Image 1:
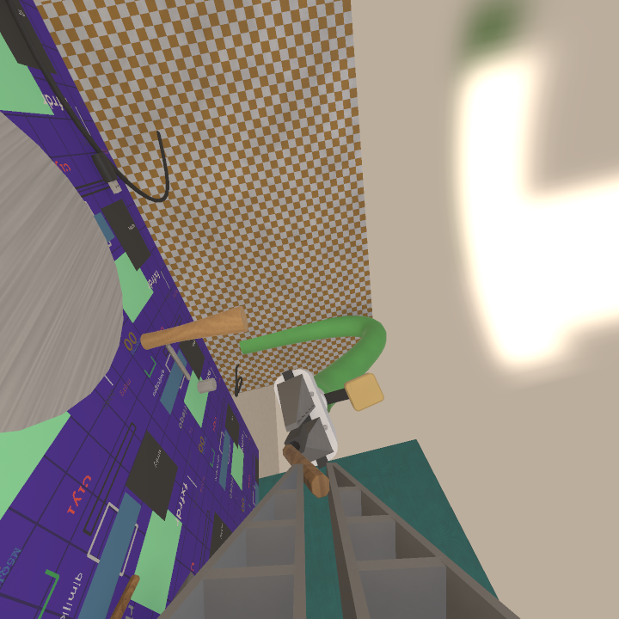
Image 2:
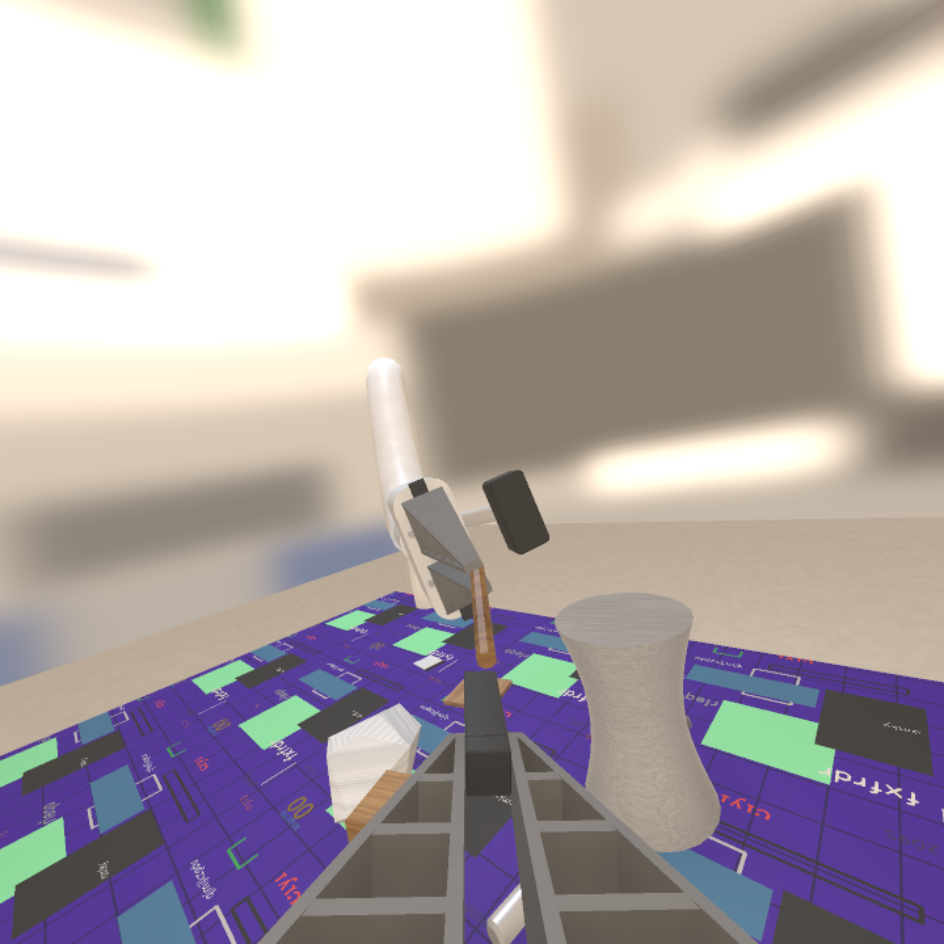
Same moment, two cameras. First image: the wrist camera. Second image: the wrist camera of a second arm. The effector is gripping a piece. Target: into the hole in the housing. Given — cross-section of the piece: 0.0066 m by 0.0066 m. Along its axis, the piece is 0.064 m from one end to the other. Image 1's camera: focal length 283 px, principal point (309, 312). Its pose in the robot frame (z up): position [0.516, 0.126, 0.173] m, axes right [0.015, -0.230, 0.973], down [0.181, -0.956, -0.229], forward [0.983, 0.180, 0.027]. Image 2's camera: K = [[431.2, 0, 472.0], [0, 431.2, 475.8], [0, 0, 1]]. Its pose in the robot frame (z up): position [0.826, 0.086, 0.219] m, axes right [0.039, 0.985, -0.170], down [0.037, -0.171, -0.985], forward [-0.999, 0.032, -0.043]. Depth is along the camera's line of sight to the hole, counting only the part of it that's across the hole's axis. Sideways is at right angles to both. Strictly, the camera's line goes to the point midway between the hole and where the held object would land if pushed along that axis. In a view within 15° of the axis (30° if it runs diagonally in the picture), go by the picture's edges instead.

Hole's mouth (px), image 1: (294, 447)
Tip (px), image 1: (288, 451)
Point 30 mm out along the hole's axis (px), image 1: (287, 465)
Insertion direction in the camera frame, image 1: [0.06, 0.17, 0.98]
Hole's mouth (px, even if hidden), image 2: (480, 687)
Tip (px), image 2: (486, 660)
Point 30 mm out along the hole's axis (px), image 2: (476, 647)
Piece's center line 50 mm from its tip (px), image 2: (478, 582)
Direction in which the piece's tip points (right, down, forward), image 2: [0.04, 0.31, -0.95]
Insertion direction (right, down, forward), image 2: [0.03, 0.00, -1.00]
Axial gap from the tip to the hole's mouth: 18.0 mm
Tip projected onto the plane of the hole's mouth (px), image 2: (490, 686)
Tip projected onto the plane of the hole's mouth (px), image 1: (292, 441)
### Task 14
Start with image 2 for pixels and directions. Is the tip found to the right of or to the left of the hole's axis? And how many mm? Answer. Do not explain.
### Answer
Right, 3.2 mm
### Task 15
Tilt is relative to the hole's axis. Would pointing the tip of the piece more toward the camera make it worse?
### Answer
No
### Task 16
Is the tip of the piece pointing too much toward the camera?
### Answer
No
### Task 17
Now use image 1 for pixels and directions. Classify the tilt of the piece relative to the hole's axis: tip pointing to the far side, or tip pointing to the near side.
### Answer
Far side
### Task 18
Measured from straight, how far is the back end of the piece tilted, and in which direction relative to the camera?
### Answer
13°, toward the camera
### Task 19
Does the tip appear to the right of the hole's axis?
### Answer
No
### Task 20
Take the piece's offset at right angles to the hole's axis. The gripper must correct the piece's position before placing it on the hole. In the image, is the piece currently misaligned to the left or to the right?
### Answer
To the left
